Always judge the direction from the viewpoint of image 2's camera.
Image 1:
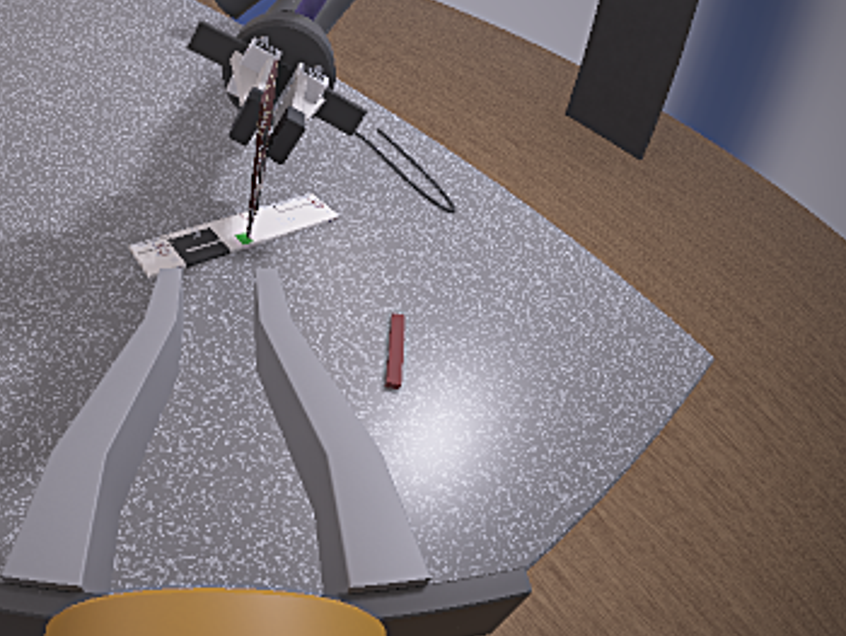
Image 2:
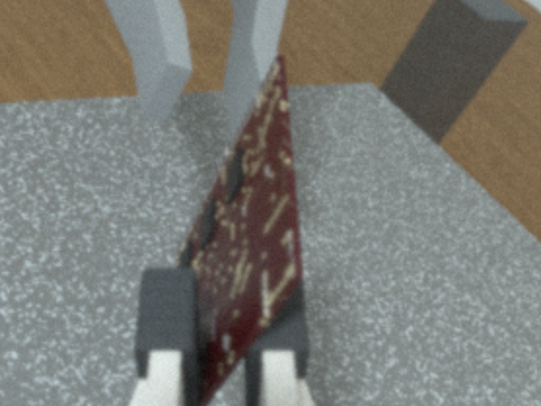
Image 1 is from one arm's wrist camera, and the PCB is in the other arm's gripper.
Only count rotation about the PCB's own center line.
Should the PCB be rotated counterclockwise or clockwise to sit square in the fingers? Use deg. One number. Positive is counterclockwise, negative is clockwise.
22
